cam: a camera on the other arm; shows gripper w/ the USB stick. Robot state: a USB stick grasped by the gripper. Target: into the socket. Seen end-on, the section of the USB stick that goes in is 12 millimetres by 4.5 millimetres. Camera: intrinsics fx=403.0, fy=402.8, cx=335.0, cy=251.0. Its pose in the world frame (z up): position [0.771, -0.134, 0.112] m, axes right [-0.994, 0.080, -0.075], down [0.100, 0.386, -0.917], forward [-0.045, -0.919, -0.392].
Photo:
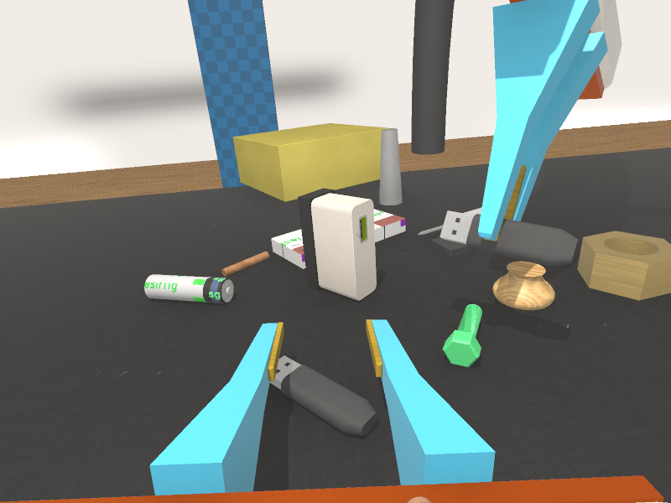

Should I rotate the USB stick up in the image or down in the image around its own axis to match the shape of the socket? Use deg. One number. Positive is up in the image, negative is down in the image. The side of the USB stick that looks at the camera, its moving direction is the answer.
-30

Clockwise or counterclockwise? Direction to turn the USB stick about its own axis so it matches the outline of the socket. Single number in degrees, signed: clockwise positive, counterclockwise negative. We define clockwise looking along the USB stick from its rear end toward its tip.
-30

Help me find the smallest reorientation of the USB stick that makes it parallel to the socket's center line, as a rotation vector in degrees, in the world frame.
[2, 2, -2]
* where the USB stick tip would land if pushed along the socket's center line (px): (362, 210)

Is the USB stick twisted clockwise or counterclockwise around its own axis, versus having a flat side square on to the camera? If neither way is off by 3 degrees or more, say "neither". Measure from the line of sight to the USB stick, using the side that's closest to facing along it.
clockwise

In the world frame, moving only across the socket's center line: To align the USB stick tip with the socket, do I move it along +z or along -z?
-z

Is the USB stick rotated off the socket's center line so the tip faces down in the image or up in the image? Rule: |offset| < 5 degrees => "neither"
neither
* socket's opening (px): (363, 229)
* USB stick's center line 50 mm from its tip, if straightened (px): (574, 248)
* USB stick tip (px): (445, 224)

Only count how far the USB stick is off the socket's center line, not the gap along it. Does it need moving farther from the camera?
Yes.

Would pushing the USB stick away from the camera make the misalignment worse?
No
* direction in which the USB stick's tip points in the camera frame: [-0.78, -0.23, 0.58]
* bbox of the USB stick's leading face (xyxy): [439, 210, 450, 239]

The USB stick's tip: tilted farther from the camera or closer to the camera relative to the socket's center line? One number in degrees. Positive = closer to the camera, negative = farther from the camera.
3

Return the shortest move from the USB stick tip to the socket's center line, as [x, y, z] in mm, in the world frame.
[-0.1, -0.1, -10.3]
